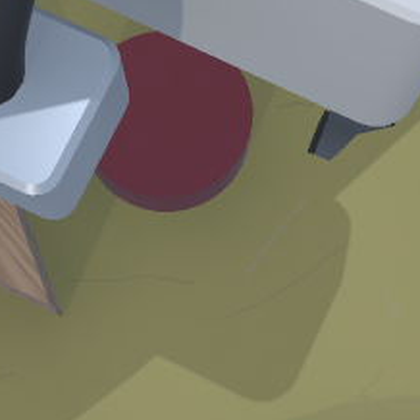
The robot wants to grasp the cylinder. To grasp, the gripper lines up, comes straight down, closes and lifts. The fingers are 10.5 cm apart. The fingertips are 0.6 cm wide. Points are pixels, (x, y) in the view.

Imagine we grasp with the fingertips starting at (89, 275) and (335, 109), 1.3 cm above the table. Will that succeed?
No.
